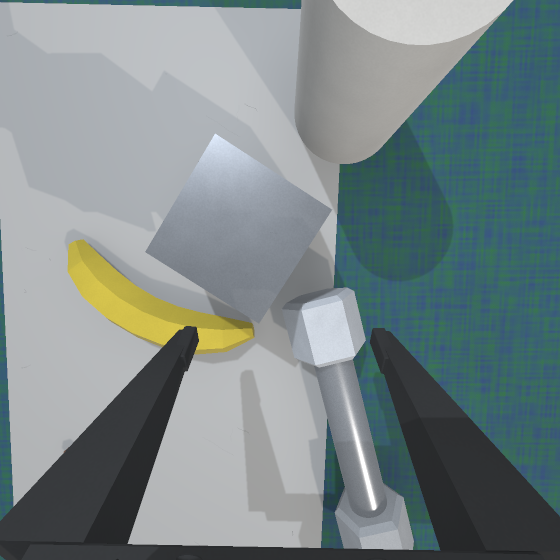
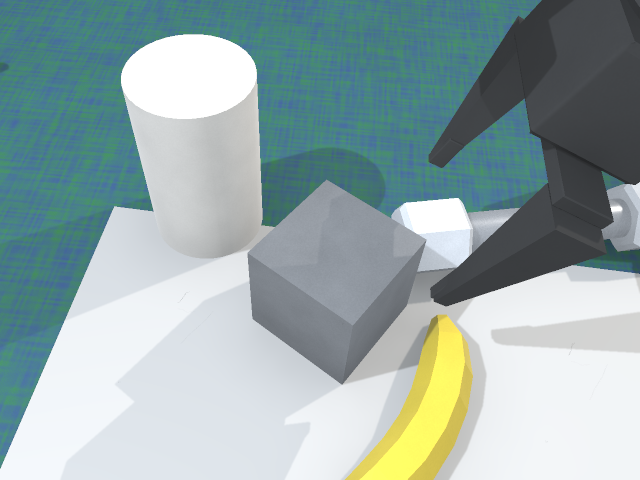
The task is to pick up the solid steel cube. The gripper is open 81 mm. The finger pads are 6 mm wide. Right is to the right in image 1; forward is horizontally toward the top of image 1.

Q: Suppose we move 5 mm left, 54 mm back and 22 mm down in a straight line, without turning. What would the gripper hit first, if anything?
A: Nothing
